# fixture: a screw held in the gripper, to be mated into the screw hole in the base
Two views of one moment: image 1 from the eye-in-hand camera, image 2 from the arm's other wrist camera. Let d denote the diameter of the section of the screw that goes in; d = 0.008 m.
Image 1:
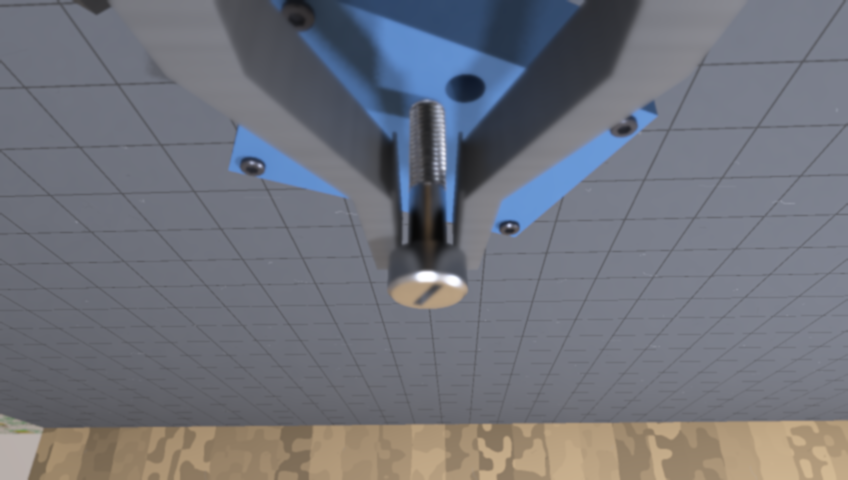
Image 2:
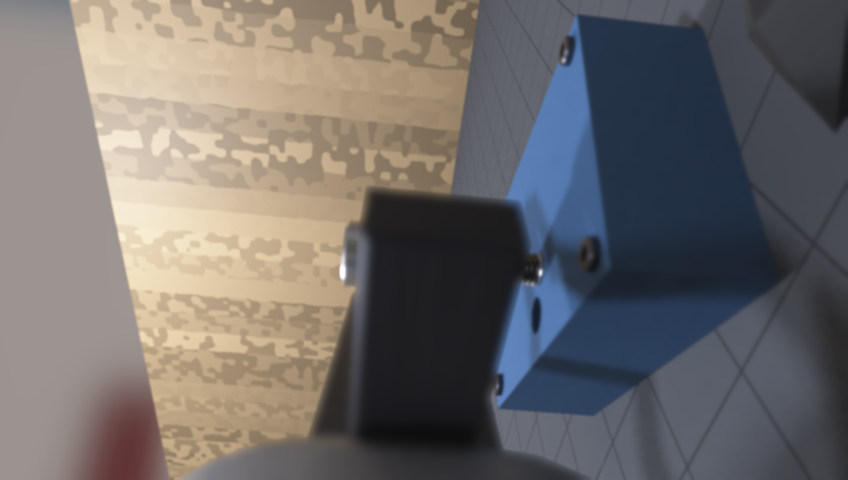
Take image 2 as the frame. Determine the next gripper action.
Shift the screw 10.6 mm toward the bottom of the picture. Then guide it straight in.
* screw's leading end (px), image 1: [427, 110]
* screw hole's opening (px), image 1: [465, 88]
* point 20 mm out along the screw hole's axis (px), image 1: [468, 163]
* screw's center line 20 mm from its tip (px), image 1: [427, 183]
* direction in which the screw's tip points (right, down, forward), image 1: [0.00, -0.87, 0.48]
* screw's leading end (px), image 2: [538, 269]
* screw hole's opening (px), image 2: [536, 315]
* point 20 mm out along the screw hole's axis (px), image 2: [451, 308]
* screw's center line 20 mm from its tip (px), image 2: [454, 262]
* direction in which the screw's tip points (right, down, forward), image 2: [0.99, 0.09, 0.06]
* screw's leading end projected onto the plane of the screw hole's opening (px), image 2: [539, 269]
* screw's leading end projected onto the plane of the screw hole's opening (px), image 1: [427, 110]
